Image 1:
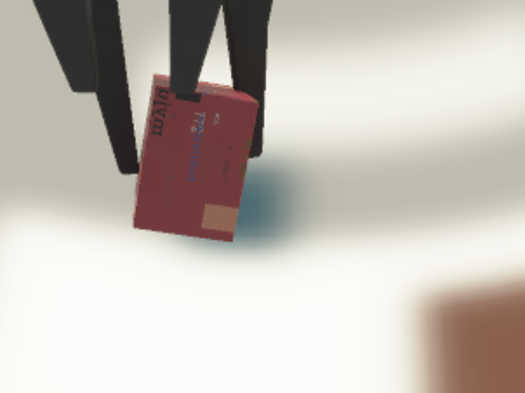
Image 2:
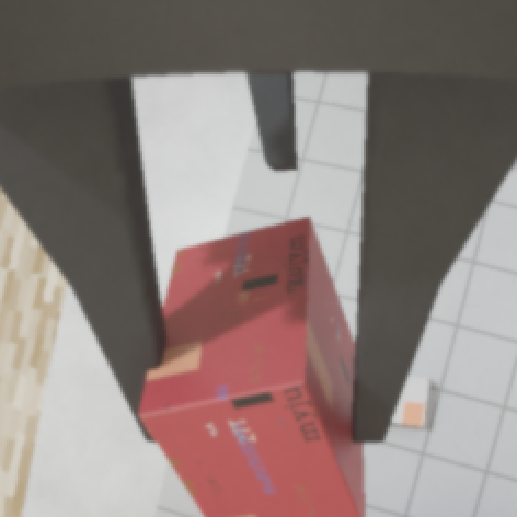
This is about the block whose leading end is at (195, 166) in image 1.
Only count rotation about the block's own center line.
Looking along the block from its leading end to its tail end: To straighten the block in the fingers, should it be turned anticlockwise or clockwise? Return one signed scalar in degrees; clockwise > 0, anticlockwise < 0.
-17
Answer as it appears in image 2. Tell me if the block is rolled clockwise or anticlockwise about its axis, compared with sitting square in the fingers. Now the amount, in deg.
Anticlockwise, 17 deg
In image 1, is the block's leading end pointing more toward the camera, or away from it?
Toward
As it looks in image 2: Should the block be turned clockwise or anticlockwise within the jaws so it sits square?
Clockwise
